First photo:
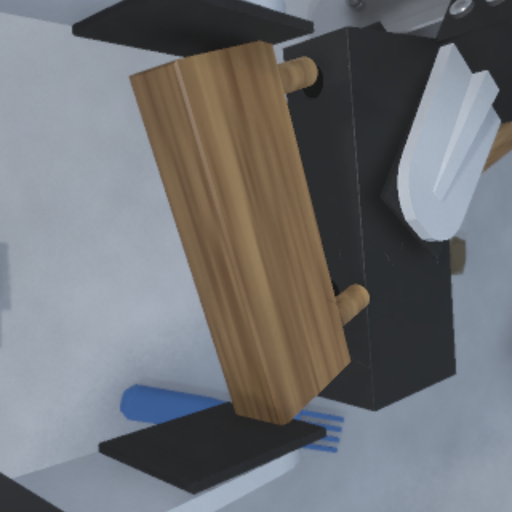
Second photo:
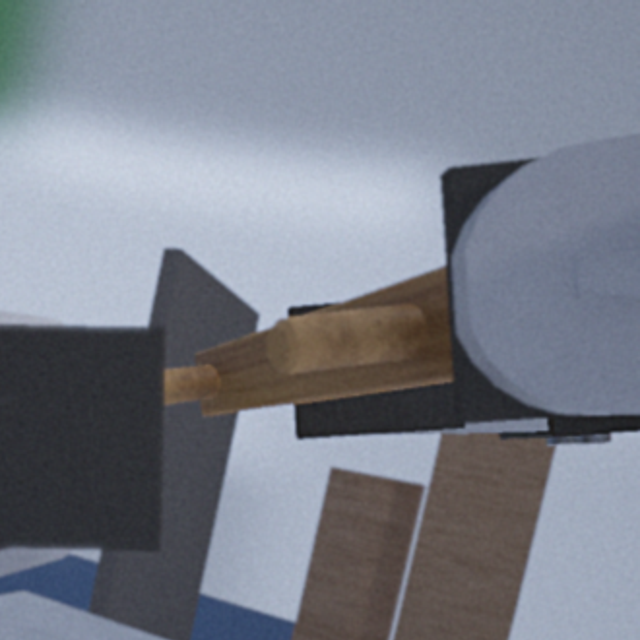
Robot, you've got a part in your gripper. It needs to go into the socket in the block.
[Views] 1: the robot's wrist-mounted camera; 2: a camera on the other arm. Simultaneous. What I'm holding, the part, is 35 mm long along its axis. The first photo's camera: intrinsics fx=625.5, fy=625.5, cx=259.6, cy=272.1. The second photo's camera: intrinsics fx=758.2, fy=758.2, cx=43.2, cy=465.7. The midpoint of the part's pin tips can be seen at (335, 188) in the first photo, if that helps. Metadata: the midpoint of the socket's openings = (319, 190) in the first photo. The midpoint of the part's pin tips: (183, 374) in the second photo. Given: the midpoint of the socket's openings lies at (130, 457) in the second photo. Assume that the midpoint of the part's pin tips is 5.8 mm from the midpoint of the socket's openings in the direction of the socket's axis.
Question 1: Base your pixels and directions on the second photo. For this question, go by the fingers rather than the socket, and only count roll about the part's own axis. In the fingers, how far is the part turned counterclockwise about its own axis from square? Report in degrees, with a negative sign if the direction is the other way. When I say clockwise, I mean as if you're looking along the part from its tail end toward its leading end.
2
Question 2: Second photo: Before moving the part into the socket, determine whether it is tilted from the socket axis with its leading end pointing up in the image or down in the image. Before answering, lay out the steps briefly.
Leading end at (183, 374)
30 mm back along its center line: (406, 347)
If it were straight, that would be at (445, 379)
The difference has a component of 36.3 px up in the image
At about 8.43 px/mm, that's 36.3 / 8.43 = 4.3 mm
Its tail end leans asin(4.3 / 30) = 8° that way, so its leading end points down in the image
Final answer: Down
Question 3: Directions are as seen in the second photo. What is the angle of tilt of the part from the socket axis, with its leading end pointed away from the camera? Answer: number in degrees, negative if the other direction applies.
-15
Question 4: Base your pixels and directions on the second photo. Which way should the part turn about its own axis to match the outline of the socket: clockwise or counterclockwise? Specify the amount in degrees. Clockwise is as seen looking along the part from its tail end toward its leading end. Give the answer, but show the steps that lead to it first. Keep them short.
Across its leading end, its midline runs from (180, 354) to (185, 395)
Matched to the socket, that would run from (180, 354) to (185, 395)
So it's rolled about 0°
Final answer: 0°
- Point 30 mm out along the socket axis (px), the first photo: (196, 203)
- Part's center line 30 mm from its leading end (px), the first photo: (230, 249)
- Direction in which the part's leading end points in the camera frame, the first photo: [0.60, -0.39, 0.69]
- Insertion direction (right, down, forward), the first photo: [0.76, -0.16, 0.63]
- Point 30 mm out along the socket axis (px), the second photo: (391, 462)
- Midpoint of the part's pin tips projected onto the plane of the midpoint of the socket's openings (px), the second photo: (132, 374)
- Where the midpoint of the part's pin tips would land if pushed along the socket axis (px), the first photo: (355, 186)
